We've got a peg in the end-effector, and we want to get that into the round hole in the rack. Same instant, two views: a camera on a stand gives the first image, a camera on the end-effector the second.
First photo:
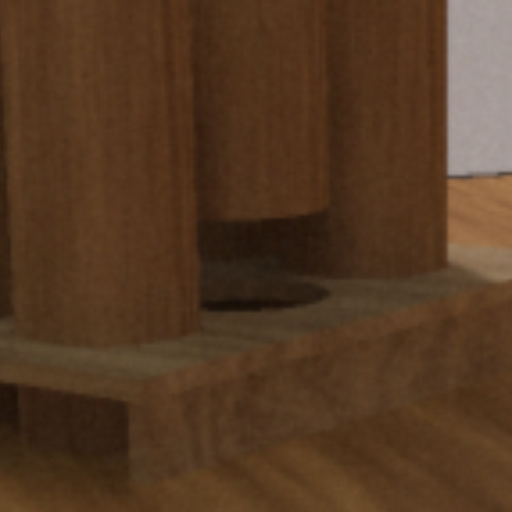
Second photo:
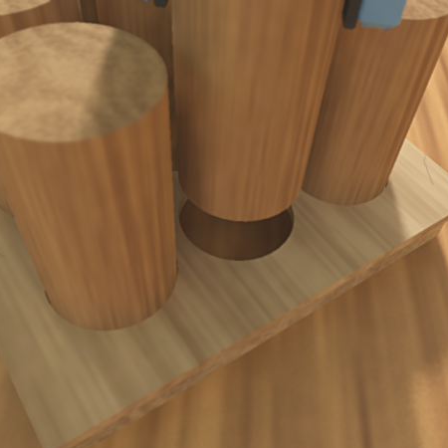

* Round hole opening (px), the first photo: (242, 294)
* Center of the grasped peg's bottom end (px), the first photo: (240, 206)
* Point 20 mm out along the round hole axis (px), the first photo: (238, 134)
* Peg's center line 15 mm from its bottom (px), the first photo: (237, 84)
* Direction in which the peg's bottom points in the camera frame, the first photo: [0.02, 0.94, 0.35]
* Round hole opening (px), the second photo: (236, 213)
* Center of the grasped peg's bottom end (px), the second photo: (240, 173)
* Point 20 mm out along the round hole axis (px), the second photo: (244, 135)
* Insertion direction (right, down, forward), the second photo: [-0.10, 0.61, 0.79]
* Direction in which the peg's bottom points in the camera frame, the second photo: [-0.09, 0.61, 0.79]
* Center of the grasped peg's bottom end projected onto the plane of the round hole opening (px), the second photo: (236, 213)
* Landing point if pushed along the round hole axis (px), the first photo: (242, 294)
